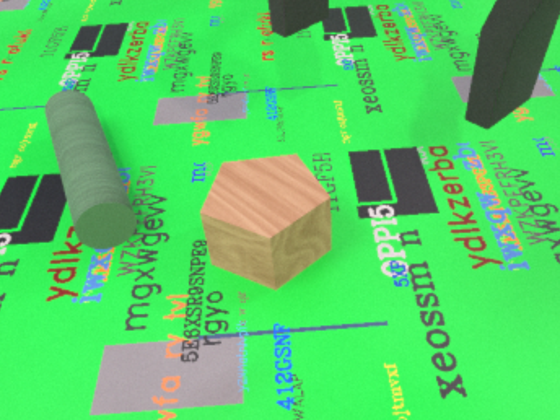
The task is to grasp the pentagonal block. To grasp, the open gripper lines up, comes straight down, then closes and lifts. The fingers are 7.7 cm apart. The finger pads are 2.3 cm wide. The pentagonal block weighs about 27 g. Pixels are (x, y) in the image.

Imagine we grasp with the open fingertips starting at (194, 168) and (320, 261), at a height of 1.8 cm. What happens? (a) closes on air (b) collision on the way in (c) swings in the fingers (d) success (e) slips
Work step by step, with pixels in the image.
Way in: clear.
The fingers overlap it by 1.0 cm from their tips.
Width at the pads: 4.5 cm
Once gripped, the pads press on it head-on.
Weight: about 27 g
Center of mass: (267, 218), 0.4 cm horizontally from the middle of where it's gripped
The pads can hold that.
Answer: d
